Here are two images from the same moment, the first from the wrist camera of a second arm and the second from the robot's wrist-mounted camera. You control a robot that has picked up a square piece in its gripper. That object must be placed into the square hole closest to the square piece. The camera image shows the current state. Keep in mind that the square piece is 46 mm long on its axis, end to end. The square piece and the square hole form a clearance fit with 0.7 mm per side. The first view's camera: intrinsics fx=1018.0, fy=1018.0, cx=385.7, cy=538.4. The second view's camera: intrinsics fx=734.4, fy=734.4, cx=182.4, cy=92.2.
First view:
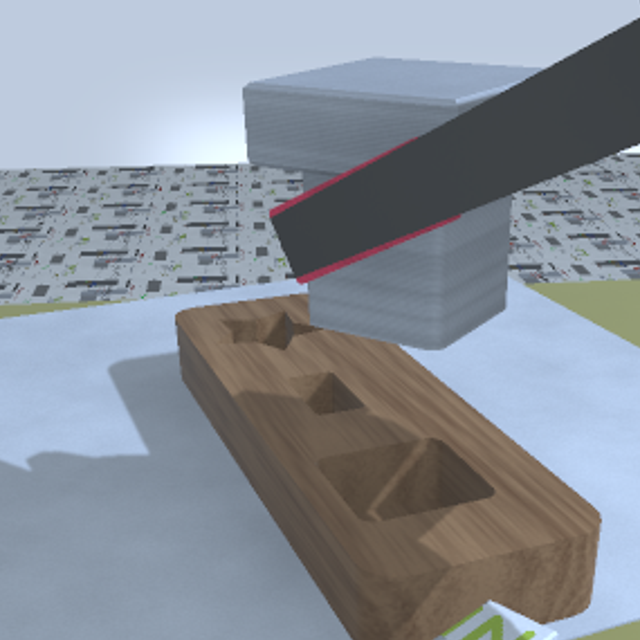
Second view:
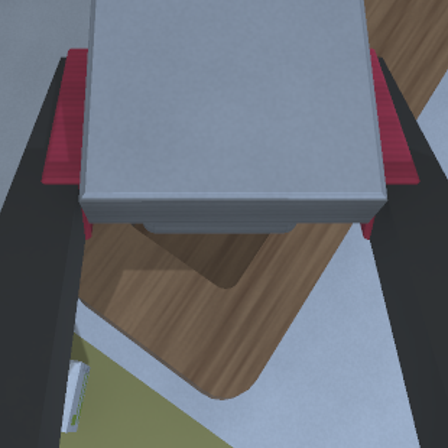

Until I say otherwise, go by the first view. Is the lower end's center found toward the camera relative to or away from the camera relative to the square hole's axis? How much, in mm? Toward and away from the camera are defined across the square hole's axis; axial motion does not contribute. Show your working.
The first view: lower end at (409, 315), square hole at (403, 476)
The second view: lower end at (218, 159), square hole at (211, 204)
Let g be the gap along the axis, d the offset away from the first view's camera, and s the offset to the right in the first view
s ≈ 0.9 mm
In the first view it looks 34.1 mm out along the axis: 0.88 g + 0.47 d = 34.1
In the second view it looks 0.2 mm across the axis (right is positive): 0.78 d + 0.63 s = 0.2
Solving: g = 39.0 mm, d = -0.5 mm
Final answer: Toward, 0.5 mm

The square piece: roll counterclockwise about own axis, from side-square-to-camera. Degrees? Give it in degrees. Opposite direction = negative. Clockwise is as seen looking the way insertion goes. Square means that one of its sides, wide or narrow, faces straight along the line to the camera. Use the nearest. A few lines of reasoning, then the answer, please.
Across its lower end, its midline runs from (346, 302) to (476, 328)
Square to the camera, that would run from (334, 315) to (485, 314)
So it's rolled about 31° clockwise
Final answer: -31

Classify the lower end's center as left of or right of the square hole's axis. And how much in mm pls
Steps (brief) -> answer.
Lower end at (409, 315), square hole at (403, 476)
Gap along the axis ≈ 38.8 mm
Pushed straight in, it lands at (407, 478)
Its miss has a component of 4.1 px right
Scale that way ≈ 4.34 px/mm
Offset = 4.1 / 4.34 = 0.9 mm
Final answer: Right, 0.9 mm

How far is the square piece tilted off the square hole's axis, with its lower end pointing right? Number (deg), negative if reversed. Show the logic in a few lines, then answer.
Lower end at (409, 315)
30 mm back along its center line: (409, 166)
If it were straight, that would be at (411, 166)
The difference has a component of 1.4 px left
At about 5.12 px/mm, that's 1.4 / 5.12 = 0.3 mm
Its tail end leans asin(0.3 / 30) = 1° that way, so its lower end points right
Final answer: 1

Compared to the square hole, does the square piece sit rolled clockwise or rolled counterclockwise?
Counterclockwise
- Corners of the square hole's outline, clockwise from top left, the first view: (311, 459), (437, 435), (501, 495), (363, 525)
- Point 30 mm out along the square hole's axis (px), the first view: (404, 353)
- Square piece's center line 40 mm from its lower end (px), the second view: (227, 77)
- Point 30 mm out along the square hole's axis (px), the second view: (216, 167)
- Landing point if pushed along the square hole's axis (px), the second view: (211, 208)

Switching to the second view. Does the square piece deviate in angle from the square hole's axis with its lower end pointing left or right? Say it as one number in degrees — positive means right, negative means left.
0
